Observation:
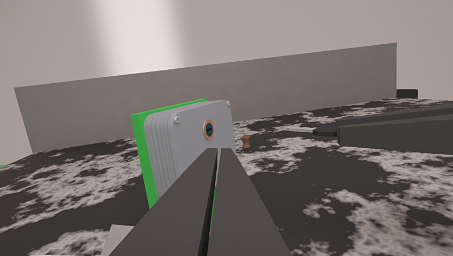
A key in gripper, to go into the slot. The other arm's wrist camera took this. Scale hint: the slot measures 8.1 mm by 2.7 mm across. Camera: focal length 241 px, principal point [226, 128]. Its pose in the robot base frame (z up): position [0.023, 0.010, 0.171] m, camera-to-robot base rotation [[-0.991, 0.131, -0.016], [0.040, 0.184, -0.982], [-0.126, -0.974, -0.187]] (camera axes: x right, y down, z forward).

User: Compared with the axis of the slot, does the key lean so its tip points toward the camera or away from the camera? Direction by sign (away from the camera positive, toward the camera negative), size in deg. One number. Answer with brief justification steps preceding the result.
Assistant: If it were straight, the key would be seen about 77° from end-on
It's seen about 58° from end-on
Its rear end leans 77 - 58 = 19° toward the camera, so its tip points away from the camera
Answer: +19
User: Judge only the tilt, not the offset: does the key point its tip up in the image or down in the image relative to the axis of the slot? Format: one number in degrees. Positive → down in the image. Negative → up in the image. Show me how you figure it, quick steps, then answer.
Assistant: Tip at [288, 128]
30 mm back along its center line: [323, 130]
If it were straight, that would be at [327, 127]
The difference has a component of 2.9 px down in the image
At about 1.31 px/mm, that's 2.9 / 1.31 = 2.2 mm
Its rear end leans asin(2.2 / 30) = 4° that way, so its tip points up in the image
Answer: -4
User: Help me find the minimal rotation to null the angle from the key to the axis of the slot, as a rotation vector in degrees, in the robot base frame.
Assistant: [0, 0, 20]
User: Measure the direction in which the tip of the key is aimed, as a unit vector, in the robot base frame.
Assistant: [0.66, -0.75, 0.00]
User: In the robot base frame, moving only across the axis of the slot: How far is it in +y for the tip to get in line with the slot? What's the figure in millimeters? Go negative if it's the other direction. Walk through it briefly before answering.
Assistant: Move down in the image ≈ -0.8 mm, along [0.11, 0.19, -0.98]
Move away from the camera ≈ -0.6 mm, along [-0.47, -0.85, -0.22]
y: -0.8 × 0.19 + -0.6 × -0.85 = 0.4 mm
Answer: +0.4
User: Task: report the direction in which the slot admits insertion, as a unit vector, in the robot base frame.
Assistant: [0.88, -0.48, 0.00]
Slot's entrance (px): [209, 129]
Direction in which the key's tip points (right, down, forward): [-0.69, -0.05, 0.73]
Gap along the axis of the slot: 76.7 mm
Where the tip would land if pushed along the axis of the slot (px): [209, 130]
